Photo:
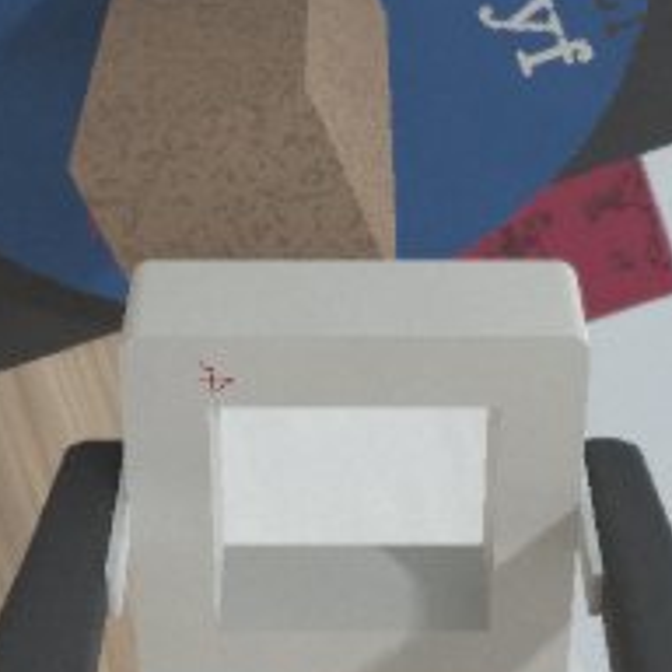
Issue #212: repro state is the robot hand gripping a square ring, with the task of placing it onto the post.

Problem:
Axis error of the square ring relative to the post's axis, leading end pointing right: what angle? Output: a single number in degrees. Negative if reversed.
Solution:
0
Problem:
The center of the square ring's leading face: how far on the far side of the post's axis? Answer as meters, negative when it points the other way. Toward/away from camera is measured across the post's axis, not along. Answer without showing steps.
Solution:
0.0137
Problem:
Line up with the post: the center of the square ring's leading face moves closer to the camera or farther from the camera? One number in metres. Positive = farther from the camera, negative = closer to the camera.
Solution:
-0.0137
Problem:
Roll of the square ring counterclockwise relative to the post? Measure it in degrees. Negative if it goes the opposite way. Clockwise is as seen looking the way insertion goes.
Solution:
-22
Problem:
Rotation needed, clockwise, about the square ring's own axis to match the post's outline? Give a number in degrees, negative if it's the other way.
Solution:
-22
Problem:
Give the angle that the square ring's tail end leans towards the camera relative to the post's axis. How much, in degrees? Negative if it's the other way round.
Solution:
0
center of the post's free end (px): (235, 230)
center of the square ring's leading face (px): (353, 439)
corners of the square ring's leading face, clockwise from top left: (131, 258), (576, 258), (554, 603), (151, 604)
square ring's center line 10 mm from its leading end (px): (354, 514)
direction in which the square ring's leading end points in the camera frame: [-0.01, -0.47, 0.88]
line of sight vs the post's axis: 30°
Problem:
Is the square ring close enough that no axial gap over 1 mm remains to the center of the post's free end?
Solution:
no
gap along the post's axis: 0.0105 m
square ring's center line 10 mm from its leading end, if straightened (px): (354, 514)
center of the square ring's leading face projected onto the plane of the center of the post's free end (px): (353, 368)
